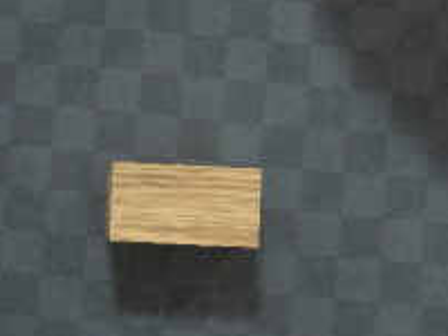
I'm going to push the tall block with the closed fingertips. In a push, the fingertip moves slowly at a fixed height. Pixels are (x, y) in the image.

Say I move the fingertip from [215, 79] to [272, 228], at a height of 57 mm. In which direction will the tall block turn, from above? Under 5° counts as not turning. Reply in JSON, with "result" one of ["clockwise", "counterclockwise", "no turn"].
{"result": "clockwise"}
